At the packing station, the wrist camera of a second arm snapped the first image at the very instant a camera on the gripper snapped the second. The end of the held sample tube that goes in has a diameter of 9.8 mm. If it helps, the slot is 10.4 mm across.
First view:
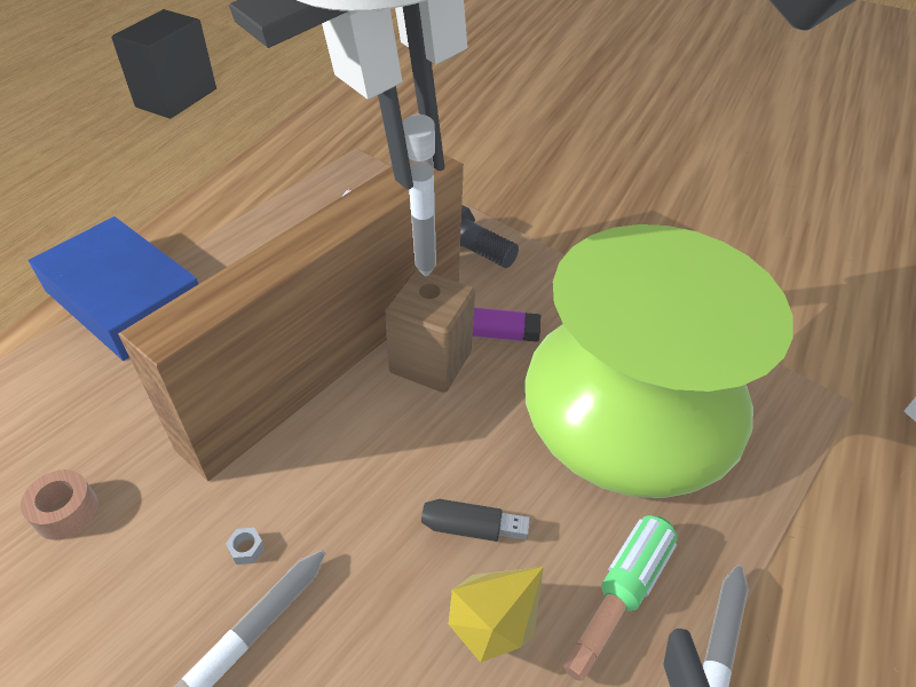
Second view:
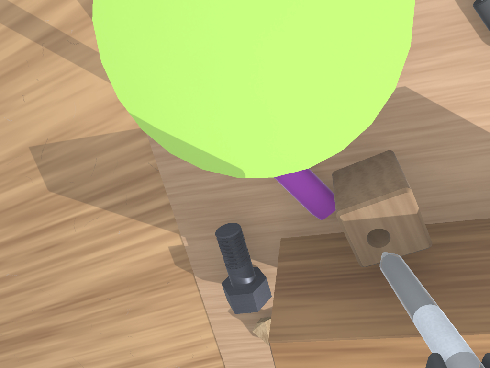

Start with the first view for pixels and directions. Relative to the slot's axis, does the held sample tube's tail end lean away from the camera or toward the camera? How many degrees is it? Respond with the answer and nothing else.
Toward, 12 deg
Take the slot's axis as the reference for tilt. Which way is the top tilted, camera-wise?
Toward the camera.
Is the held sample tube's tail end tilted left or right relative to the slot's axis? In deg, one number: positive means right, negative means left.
-2
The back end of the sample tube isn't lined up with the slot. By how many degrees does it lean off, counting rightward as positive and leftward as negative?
-2°
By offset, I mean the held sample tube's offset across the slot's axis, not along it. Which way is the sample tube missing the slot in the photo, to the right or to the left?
It's missing it to the left.
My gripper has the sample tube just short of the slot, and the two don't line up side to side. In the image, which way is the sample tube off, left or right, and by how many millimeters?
Left, 2 mm
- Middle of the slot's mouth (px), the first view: (429, 291)
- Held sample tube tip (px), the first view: (426, 274)
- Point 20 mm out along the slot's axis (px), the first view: (429, 259)
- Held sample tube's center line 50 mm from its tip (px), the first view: (422, 201)
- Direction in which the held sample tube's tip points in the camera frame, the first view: [0.00, 0.51, 0.86]
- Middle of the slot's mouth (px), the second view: (378, 238)
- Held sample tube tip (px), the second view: (384, 254)
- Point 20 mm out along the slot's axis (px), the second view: (385, 265)
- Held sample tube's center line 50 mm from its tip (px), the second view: (435, 328)
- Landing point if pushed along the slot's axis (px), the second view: (381, 240)
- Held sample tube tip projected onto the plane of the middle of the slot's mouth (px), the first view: (426, 291)
